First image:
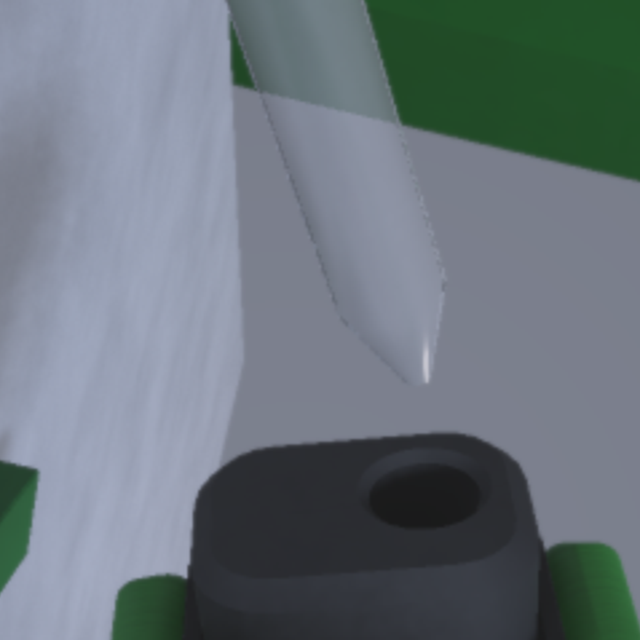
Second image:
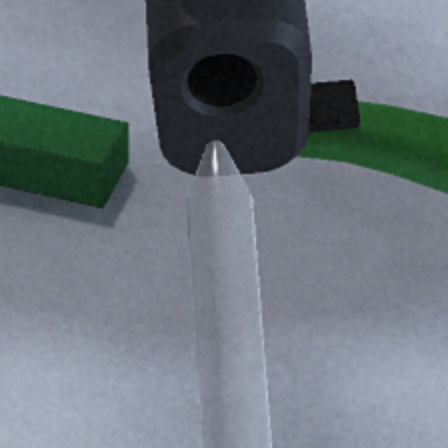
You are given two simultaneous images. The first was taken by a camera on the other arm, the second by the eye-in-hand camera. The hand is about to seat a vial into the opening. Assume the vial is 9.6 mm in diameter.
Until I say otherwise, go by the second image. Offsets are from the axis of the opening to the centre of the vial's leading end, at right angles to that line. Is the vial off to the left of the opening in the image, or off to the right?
It's off to the left.
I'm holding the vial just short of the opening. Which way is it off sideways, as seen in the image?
Left.
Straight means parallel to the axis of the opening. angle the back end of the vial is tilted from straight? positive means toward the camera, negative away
-13°
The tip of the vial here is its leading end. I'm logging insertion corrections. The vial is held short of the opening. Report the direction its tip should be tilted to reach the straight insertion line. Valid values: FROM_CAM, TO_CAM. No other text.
FROM_CAM
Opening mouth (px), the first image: [424, 487]
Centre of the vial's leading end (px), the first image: [417, 378]
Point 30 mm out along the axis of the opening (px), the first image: [412, 182]
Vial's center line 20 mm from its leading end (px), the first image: [351, 174]
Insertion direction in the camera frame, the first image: [0.09, 0.75, 0.66]
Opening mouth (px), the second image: [222, 86]
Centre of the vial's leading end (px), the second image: [215, 145]
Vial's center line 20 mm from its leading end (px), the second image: [224, 275]
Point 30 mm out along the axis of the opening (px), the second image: [235, 253]
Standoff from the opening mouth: 10.8 mm
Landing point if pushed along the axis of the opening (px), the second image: [210, 87]
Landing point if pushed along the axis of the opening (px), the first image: [421, 476]
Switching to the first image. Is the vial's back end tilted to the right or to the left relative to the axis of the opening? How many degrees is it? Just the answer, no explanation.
13° left
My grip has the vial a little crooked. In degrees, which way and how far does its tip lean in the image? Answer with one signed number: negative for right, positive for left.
-13°
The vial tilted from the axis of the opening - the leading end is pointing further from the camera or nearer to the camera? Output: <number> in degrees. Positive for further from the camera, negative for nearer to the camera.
1
